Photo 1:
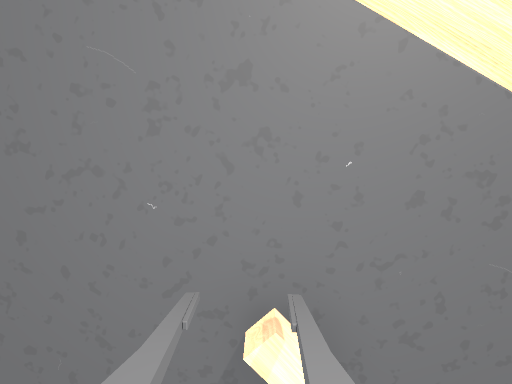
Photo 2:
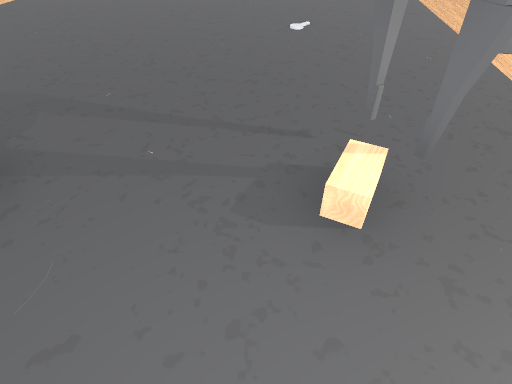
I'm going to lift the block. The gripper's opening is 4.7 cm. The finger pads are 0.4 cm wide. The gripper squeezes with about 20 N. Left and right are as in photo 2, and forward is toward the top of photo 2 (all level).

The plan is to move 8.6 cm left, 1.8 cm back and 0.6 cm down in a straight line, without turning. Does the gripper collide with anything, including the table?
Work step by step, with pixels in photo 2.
Path of the gripper's tip: (393, 135) to (266, 155)
Height above the table: 1.9 cm to 1.3 cm
After 2.1 cm, a finger hits the block at (386, 152).
Answer: Yes.
